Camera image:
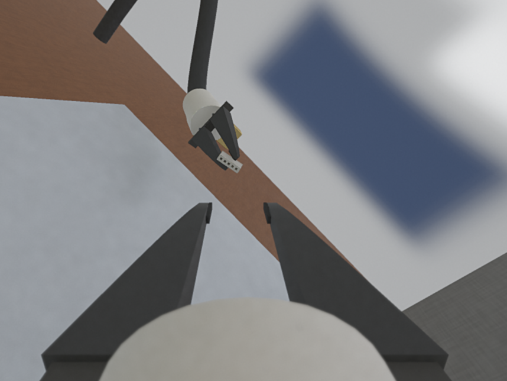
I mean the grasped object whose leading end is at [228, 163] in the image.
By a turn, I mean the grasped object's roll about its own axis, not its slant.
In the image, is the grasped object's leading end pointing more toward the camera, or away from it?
toward
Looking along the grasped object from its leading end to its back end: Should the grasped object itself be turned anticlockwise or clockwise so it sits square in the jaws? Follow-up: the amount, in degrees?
clockwise, 11.2 deg
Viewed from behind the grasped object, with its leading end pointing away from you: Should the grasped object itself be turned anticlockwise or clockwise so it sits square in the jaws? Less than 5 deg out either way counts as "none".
anticlockwise
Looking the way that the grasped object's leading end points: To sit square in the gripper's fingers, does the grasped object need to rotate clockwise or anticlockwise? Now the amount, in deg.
anticlockwise, 11.2 deg
